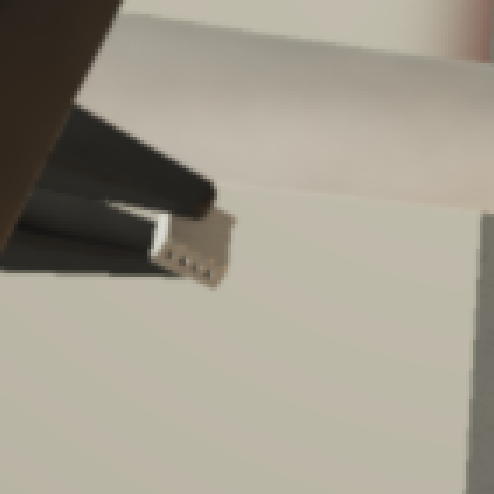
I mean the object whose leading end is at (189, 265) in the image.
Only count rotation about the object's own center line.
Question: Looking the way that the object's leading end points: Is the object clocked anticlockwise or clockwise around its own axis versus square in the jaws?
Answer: anticlockwise

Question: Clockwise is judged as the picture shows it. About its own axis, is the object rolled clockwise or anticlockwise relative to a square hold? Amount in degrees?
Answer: clockwise, 24°

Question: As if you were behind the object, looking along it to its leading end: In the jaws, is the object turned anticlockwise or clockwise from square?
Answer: anticlockwise
